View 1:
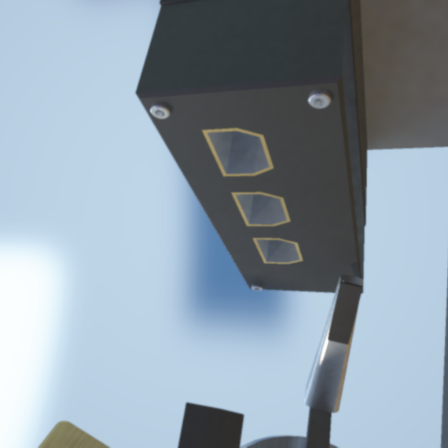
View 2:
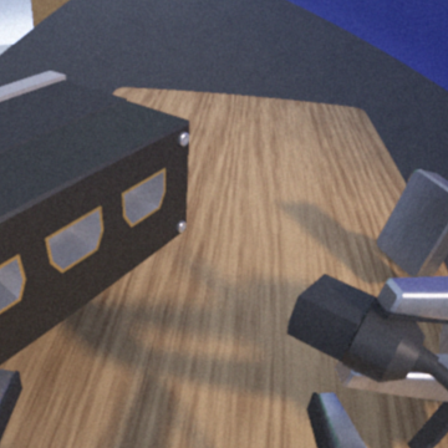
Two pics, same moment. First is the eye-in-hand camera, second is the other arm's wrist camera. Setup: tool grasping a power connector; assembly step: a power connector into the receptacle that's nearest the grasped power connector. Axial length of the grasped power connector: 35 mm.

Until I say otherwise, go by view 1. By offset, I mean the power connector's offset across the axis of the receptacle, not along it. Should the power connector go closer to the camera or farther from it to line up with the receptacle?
Closer

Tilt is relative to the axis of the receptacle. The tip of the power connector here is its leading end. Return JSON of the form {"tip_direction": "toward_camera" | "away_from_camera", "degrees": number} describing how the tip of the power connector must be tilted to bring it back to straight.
{"tip_direction": "away_from_camera", "degrees": 2}

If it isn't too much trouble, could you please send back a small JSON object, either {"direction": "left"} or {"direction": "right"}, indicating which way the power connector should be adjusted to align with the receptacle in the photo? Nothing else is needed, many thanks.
{"direction": "left"}
